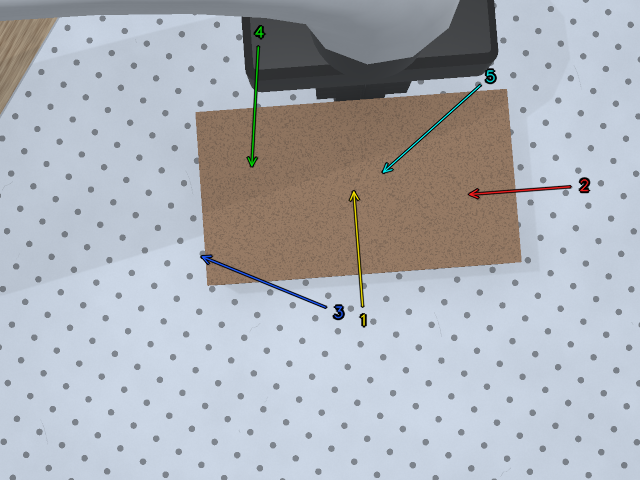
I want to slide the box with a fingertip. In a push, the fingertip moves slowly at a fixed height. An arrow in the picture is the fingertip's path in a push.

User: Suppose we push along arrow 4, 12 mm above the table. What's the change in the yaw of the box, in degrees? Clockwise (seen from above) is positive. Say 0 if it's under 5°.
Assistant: -17

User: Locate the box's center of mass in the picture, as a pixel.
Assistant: (355, 193)
